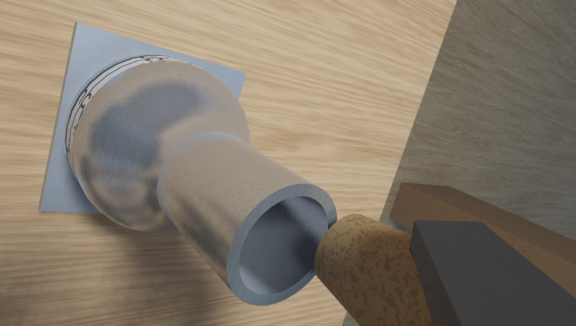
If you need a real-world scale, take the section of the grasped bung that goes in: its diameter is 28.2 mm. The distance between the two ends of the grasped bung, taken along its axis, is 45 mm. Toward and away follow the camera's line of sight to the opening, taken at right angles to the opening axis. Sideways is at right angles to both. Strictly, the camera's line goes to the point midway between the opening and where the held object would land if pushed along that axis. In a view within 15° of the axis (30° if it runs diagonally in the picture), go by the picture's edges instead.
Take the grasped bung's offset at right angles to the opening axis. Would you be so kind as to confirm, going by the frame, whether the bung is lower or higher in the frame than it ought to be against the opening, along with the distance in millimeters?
Higher, 8.9 mm
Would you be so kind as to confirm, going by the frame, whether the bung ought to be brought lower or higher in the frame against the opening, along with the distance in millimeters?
Lower, 8.9 mm
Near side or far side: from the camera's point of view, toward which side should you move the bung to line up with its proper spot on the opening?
Near side
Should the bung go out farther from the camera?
No
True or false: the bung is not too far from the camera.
False
